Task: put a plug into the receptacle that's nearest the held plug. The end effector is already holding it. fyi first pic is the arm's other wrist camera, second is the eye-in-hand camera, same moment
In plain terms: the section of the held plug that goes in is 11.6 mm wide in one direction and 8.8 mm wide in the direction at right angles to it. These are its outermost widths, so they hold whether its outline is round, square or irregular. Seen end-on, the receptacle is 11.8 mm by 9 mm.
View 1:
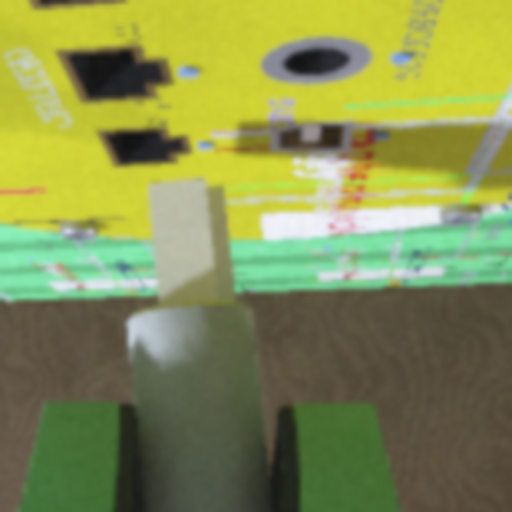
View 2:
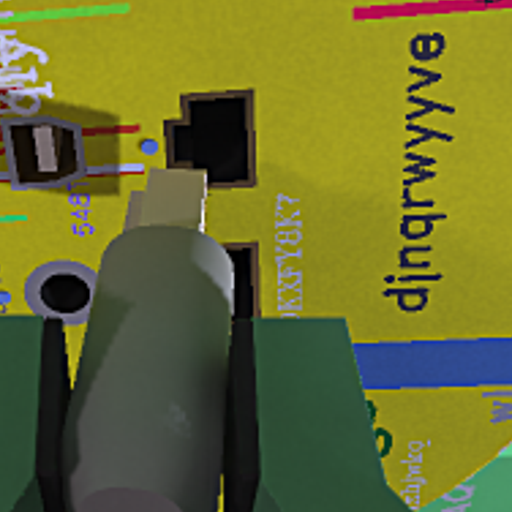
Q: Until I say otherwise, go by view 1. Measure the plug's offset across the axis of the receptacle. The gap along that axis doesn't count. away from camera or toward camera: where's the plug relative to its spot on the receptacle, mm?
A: toward camera, 5.0 mm

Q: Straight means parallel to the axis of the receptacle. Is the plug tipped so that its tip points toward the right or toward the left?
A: Its tip points toward the left.

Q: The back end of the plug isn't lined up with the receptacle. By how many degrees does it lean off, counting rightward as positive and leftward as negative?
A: +5°

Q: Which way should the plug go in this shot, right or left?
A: It should go left.

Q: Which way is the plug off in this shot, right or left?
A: It's off to the right.

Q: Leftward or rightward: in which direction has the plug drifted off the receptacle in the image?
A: Rightward
